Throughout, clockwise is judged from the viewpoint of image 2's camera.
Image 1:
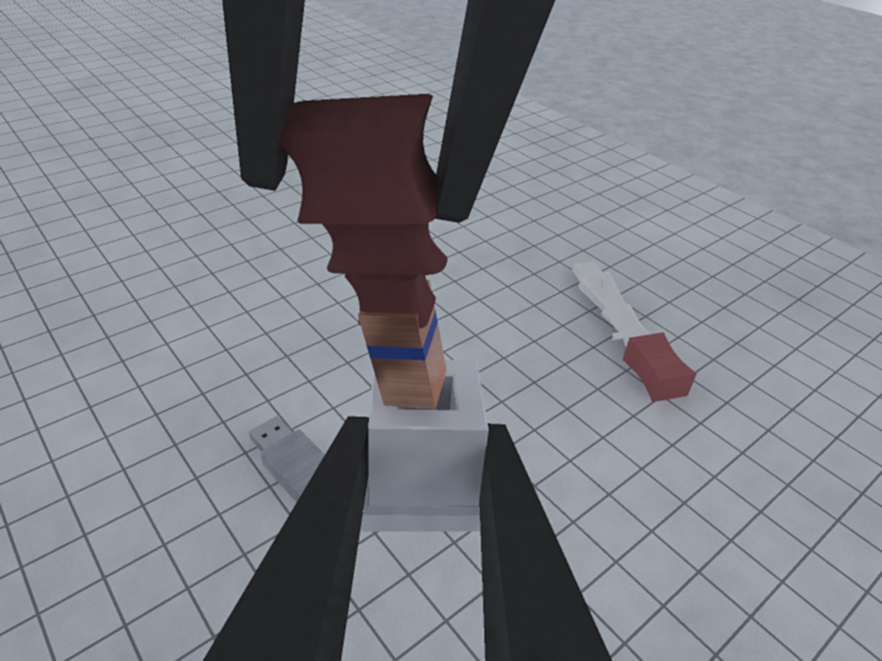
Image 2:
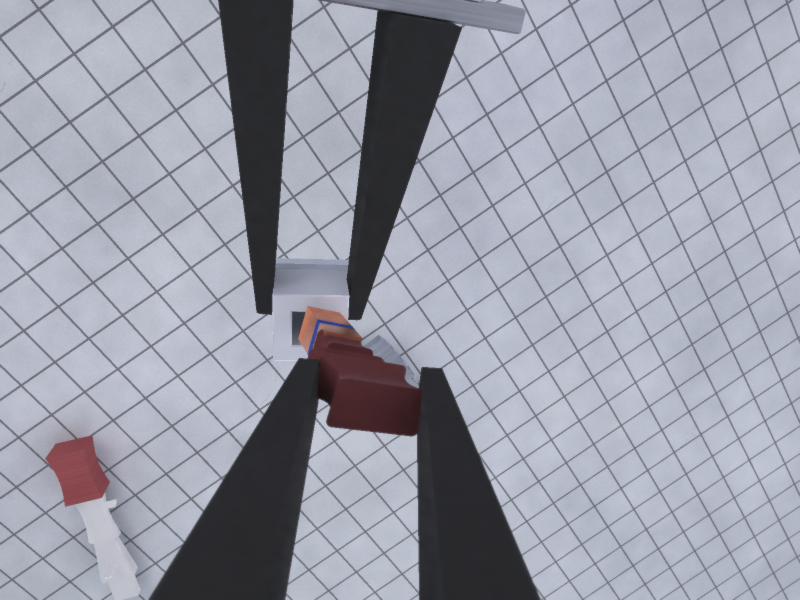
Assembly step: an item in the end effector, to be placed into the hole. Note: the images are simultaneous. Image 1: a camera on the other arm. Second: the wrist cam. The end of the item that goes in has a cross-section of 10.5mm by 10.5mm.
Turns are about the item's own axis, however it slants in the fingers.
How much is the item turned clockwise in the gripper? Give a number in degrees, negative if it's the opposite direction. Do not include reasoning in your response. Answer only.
13.0
